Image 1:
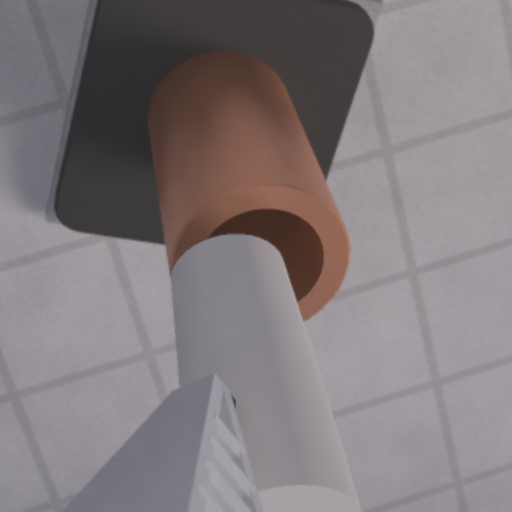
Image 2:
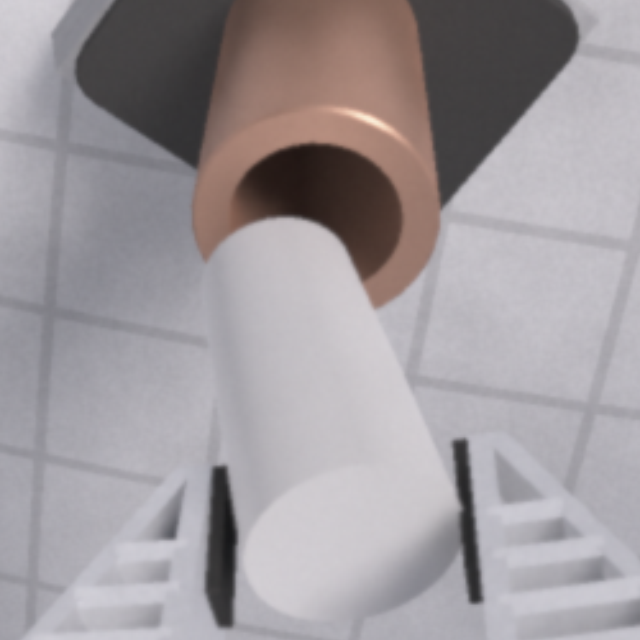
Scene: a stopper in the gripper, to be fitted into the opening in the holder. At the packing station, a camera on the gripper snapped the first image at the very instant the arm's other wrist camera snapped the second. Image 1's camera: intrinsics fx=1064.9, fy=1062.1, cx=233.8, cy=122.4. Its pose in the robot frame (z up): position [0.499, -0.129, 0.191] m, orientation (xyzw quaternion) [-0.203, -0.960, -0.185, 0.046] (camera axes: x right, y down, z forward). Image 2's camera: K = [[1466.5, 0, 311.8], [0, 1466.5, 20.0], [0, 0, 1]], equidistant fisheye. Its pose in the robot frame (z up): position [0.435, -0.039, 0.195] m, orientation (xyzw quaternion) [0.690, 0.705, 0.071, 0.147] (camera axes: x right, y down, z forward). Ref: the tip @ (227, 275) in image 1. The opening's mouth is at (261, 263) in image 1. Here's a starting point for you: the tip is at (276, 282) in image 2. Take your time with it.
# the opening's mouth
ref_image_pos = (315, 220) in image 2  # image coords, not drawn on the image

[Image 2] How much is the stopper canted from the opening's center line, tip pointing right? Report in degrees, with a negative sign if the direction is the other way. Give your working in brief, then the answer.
Tip at (276, 282)
30 mm back along its center line: (334, 477)
If it were straight, that would be at (263, 465)
The difference has a component of 71.8 px right
At about 11.67 px/mm, that's 71.8 / 11.67 = 6.2 mm
Its rear end leans asin(6.2 / 30) = 12° that way, so its tip points left
Final answer: -12
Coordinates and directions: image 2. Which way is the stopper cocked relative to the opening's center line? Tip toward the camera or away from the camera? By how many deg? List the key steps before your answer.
If it were straight, the stopper would be seen about 32° from end-on
It's seen about 36° from end-on
Its rear end leans 36 - 32 = 4° away from the camera, so its tip points toward the camera
Final answer: 4° toward
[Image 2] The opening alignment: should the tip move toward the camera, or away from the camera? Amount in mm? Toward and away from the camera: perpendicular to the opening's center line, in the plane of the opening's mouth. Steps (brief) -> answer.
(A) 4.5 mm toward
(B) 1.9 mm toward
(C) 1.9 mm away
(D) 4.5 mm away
Image 2: tip at (276, 282), opening at (315, 220)
Image 1: tip at (227, 275), opening at (261, 263)
Let g be the gap along the axis, d the offset away from image 2's camera, and s the offset to the right in image 2
s ≈ -3.7 mm
In image 2 it looks 6.5 mm out along the axis: 0.49 g + 0.87 d + 0.02 s = 6.5
In image 1 it looks -4.8 mm across the axis (right is positive): -1.0 d + 0.08 s = -4.8
Solving: g = 5.4 mm, d = 4.5 mm
Final answer: A
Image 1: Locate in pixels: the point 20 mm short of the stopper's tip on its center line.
(251, 394)
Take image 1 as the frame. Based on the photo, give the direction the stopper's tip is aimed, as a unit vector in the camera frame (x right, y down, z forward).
[-0.15, -0.62, 0.77]
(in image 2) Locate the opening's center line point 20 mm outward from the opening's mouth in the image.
(312, 326)
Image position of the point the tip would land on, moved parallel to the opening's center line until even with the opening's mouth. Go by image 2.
(278, 255)
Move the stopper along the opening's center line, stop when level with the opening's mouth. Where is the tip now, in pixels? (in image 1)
(223, 254)
